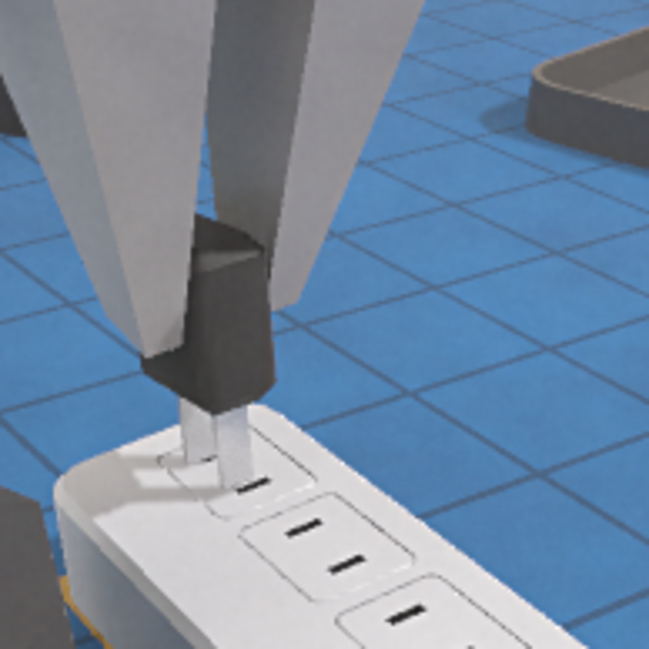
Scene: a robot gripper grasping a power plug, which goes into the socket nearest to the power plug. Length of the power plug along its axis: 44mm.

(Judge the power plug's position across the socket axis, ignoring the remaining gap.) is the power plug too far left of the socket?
yes

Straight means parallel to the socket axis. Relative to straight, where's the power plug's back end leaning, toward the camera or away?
It's leaning away from the camera.

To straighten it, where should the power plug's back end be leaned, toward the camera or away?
It should be leaned toward the camera.

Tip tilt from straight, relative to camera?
7° toward the camera.

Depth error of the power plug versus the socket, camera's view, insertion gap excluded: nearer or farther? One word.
nearer

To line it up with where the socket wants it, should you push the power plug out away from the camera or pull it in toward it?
Push out

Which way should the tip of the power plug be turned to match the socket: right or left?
Left
